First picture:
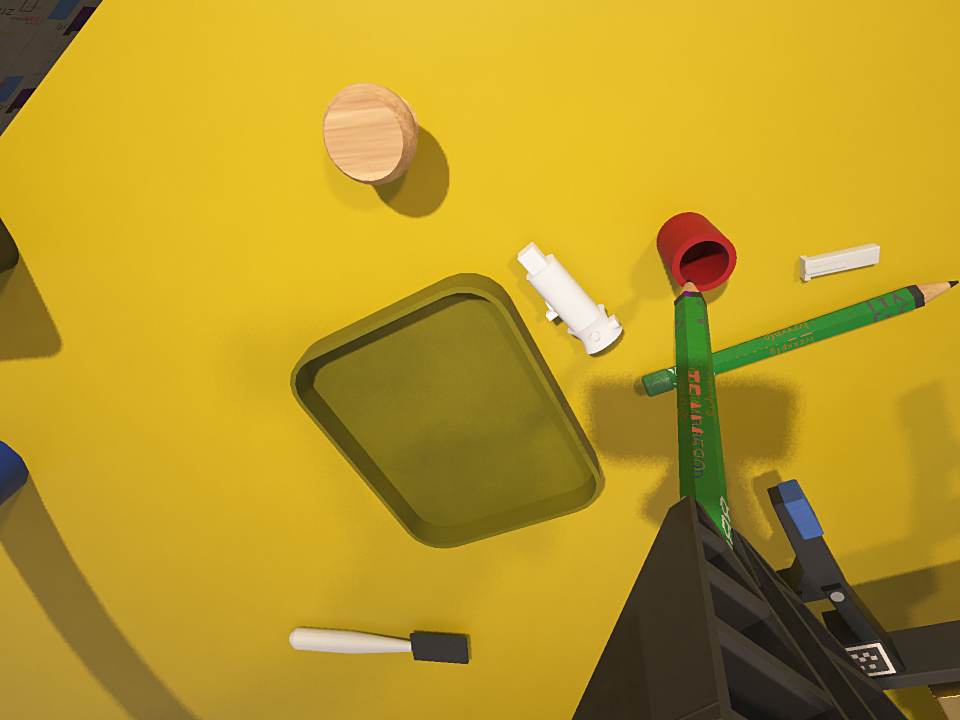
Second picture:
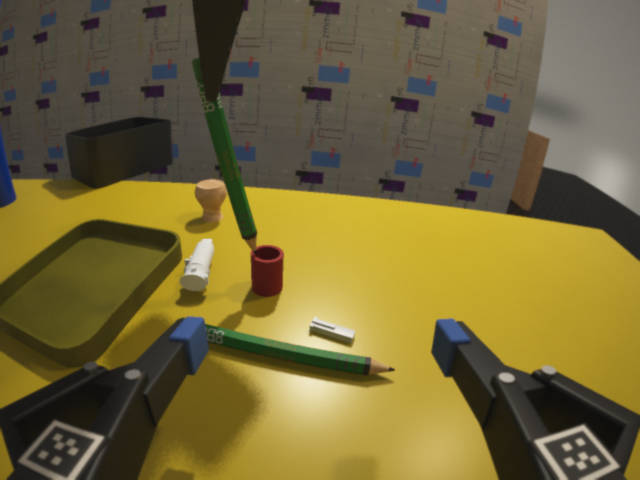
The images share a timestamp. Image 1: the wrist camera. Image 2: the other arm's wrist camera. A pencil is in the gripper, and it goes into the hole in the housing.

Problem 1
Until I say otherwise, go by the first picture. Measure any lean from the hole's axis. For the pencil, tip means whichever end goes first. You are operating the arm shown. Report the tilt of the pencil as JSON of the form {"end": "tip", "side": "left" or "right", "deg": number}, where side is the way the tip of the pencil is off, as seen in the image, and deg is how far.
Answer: {"end": "tip", "side": "right", "deg": 10}

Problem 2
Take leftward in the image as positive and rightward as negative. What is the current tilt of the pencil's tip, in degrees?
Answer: -10°

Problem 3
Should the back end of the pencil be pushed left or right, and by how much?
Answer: Right, 10°

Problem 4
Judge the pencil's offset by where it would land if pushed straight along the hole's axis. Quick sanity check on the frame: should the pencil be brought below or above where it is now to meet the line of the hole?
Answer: Above

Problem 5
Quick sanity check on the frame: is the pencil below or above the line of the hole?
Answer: Below

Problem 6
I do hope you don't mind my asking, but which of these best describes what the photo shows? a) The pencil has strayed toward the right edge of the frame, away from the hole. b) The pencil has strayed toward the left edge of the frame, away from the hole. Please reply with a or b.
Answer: b

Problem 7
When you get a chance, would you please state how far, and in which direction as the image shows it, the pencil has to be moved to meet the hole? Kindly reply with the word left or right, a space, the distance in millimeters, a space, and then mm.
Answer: right 4 mm

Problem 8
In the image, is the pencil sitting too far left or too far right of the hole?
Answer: Left

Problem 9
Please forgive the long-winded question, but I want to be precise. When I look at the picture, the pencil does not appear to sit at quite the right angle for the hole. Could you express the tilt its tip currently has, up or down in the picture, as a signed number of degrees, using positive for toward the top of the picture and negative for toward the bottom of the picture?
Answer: +11°

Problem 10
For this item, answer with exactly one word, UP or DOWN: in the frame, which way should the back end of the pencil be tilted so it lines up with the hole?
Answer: UP
